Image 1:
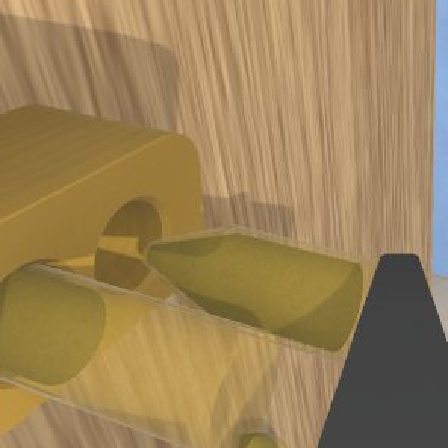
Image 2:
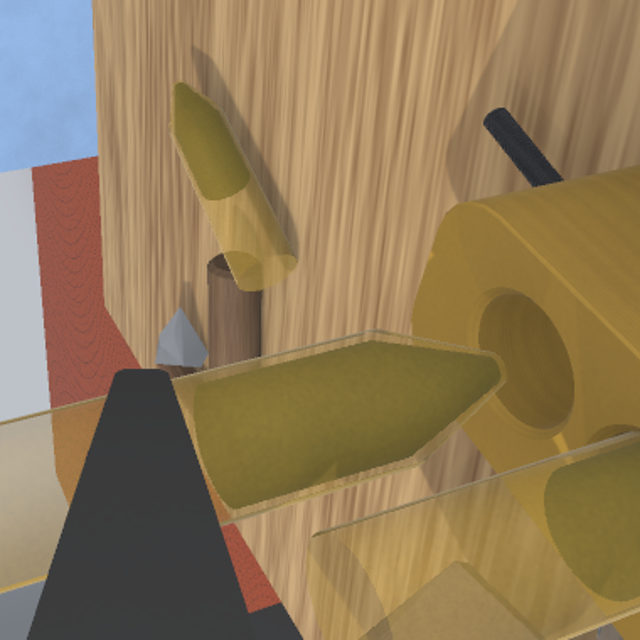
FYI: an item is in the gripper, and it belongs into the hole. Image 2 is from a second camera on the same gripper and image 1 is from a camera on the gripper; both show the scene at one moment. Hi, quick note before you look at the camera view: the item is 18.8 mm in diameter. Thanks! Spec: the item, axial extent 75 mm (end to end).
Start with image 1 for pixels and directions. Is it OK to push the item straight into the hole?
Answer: Yes. It's lined up and straight, so guide it straight in.
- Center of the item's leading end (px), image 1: (150, 253)
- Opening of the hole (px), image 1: (135, 249)
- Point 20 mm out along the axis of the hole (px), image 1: (221, 272)
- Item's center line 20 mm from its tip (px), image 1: (237, 277)
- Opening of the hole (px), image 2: (516, 363)
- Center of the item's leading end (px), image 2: (495, 368)
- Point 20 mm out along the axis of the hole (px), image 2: (394, 397)
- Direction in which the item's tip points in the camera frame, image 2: [0.94, -0.18, 0.30]
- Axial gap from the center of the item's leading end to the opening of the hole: 0.35 cm
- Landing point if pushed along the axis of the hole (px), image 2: (516, 363)
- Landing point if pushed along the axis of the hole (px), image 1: (135, 249)
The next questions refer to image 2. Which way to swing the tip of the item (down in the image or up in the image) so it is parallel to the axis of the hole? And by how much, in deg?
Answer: 0°
